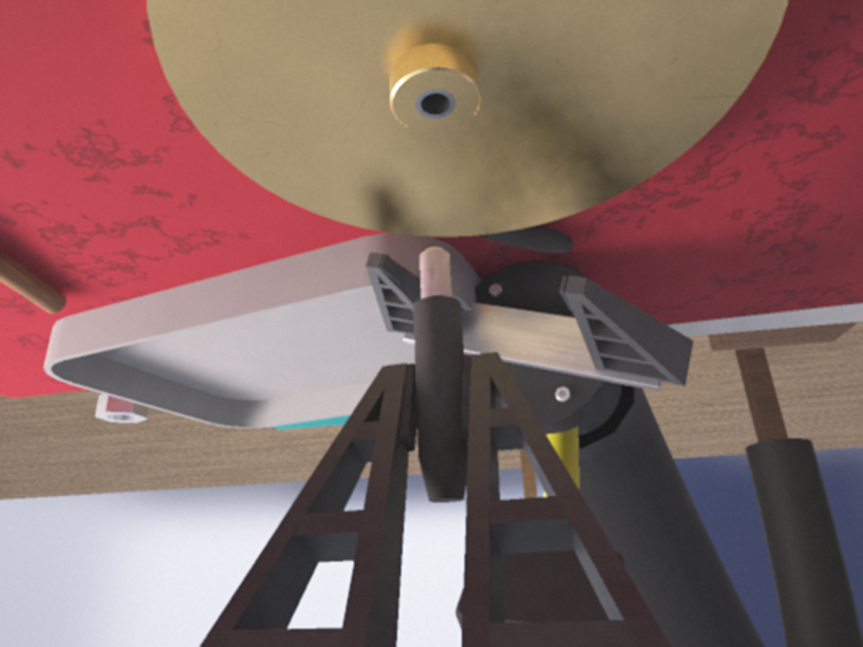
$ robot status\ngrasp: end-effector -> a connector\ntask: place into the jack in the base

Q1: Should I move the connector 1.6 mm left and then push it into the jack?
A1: No. That move goes the wrong way. Shift the connector 1.6 mm right. Then guide it straight in.
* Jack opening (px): [435, 104]
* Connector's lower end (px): [434, 252]
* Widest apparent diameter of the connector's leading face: 21 px
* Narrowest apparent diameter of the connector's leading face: 10 px
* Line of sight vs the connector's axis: 60.3°
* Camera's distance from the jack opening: 13.3 cm
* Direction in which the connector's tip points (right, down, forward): [-0.04, -0.92, 0.39]
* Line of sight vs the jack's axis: 46.8°
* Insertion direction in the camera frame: [-0.04, -0.92, 0.39]
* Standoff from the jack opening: 35.4 mm
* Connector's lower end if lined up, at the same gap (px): [442, 251]
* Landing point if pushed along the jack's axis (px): [428, 105]
